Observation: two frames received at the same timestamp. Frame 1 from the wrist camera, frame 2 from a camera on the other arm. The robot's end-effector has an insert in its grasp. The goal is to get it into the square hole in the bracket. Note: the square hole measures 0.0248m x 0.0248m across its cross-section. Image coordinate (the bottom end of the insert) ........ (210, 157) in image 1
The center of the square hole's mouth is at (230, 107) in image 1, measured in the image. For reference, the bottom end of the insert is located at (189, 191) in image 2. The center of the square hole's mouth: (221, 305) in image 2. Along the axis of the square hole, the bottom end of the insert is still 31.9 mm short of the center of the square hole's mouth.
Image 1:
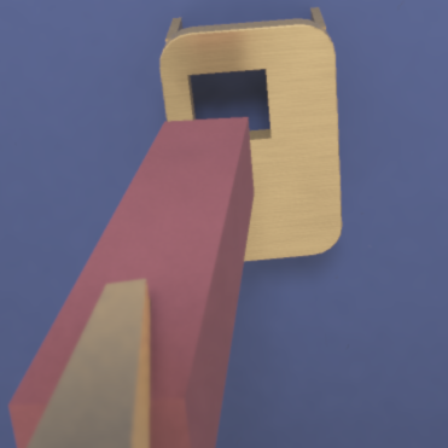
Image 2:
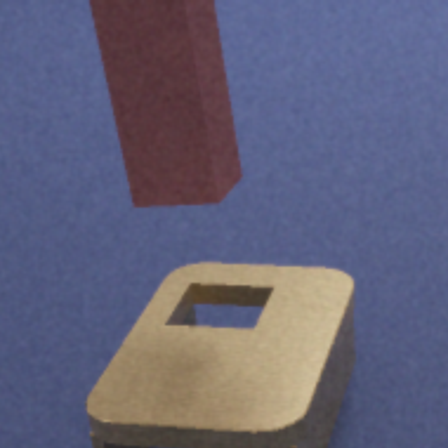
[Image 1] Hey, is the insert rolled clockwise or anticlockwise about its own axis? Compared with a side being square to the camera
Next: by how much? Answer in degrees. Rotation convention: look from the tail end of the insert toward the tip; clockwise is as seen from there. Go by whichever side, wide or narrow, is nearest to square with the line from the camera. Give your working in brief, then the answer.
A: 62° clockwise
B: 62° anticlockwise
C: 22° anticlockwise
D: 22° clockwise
Across its tip, its midline runs from (169, 159) to (251, 155)
Square to the camera, that would run from (170, 145) to (249, 169)
So it's rolled about 22° anticlockwise
=> C
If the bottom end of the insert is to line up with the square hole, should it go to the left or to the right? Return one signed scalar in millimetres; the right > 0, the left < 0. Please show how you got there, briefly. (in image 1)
Tip at (210, 157), square hole at (230, 107)
Gap along the axis ≈ 31.9 mm
Pushed straight in, it lands at (215, 107)
Its miss has a component of 14.7 px to the left
Scale that way ≈ 3.13 px/mm
Offset = 14.7 / 3.13 = 4.7 mm
=> +4.7
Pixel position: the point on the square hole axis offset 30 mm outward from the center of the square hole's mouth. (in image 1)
(227, 154)
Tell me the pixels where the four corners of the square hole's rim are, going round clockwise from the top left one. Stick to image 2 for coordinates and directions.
(190, 283), (274, 287), (254, 329), (164, 324)
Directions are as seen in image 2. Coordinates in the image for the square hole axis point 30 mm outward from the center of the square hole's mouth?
(207, 200)
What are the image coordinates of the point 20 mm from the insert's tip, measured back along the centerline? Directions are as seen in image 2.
(174, 111)
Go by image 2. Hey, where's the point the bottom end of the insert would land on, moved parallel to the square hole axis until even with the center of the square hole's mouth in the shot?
(205, 303)
